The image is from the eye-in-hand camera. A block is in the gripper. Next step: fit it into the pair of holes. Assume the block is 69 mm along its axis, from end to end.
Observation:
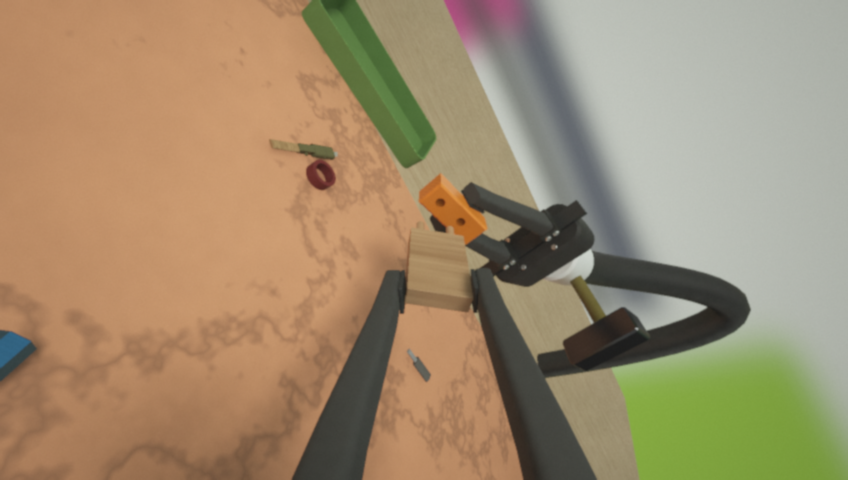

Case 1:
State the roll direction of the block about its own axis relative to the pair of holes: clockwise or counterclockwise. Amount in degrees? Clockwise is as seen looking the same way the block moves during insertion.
counterclockwise, 35°
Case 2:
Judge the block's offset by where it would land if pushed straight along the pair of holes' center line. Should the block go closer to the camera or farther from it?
Closer
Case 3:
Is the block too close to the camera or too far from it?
Too far
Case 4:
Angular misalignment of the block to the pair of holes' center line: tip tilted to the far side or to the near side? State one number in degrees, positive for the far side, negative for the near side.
1
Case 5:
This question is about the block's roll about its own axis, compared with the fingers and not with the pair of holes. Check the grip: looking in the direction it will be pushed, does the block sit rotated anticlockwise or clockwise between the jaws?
It sits rotated clockwise between the jaws.
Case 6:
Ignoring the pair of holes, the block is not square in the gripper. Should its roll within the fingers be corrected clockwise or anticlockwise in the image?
Anticlockwise
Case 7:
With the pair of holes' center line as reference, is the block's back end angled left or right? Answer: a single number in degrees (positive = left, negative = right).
-1
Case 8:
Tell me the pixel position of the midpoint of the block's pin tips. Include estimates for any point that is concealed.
[435, 226]
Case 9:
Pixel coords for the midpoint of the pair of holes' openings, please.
[450, 212]
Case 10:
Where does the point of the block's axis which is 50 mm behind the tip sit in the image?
[437, 275]
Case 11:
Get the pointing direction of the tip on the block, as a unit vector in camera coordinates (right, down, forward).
[0.00, -0.55, 0.83]
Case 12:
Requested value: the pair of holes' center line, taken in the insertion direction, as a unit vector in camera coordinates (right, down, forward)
[0.01, -0.56, 0.83]
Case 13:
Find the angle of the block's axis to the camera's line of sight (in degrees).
31°
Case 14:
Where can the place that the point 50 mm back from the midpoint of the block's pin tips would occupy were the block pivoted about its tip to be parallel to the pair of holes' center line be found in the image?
[436, 276]
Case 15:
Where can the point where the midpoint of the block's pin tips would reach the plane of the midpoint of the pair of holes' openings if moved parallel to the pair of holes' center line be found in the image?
[435, 225]
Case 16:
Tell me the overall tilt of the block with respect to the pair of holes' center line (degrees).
1°
